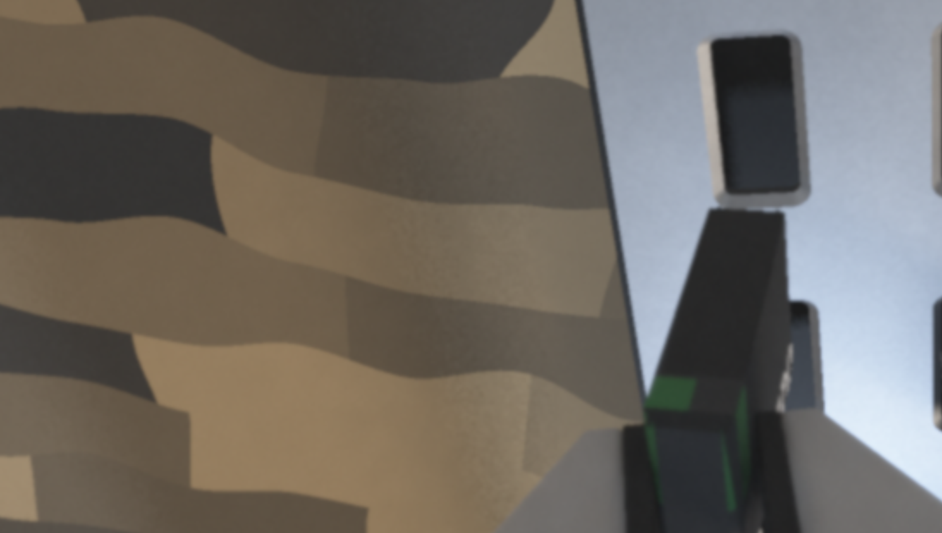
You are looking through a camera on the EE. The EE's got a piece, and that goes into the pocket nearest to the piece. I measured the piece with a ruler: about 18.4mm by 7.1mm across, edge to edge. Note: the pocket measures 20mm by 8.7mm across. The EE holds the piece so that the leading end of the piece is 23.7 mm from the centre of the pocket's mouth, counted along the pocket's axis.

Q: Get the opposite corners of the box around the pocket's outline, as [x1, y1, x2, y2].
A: [707, 38, 801, 201]
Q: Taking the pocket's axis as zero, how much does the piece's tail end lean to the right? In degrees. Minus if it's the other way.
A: -8
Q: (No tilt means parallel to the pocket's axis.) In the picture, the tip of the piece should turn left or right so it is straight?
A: left
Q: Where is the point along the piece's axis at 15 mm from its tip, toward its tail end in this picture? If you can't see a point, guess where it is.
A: [725, 392]
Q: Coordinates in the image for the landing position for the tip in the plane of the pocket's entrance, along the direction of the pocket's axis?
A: [758, 150]
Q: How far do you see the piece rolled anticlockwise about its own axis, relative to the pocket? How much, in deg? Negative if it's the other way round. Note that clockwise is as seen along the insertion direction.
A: -1
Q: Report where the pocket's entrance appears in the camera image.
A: [755, 123]
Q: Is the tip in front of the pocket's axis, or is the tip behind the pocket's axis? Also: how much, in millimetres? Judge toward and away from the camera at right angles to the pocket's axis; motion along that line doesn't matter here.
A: 3 mm behind
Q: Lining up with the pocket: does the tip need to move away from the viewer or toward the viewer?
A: Toward
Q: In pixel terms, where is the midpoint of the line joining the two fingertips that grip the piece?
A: [705, 455]
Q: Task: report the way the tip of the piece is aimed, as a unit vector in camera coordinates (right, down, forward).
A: [0.21, -0.53, 0.82]
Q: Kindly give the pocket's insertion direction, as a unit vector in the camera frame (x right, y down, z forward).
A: [0.08, -0.53, 0.84]
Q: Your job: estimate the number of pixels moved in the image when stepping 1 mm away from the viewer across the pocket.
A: 7.9
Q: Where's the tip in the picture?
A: [753, 284]
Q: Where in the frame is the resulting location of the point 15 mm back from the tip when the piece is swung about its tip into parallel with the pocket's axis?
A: [749, 394]
